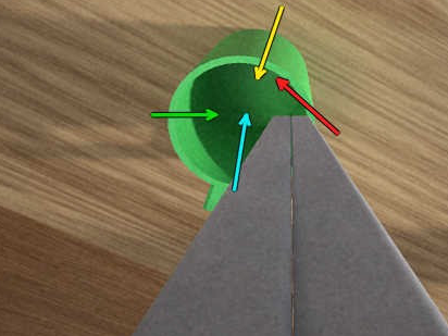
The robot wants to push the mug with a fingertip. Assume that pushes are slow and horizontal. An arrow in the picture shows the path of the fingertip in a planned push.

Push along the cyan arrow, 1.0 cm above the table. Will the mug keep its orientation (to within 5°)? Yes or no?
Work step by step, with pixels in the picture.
The push goes from (234, 189) to (246, 115).
In the picture, it goes mostly up.
The center of mass is at (248, 105). Projected to the push's height, it's at (251, 92).
The push's line passes through the center of mass.
Pushing up, through the center of mass, slides it with almost no turn.
Answer: Yes
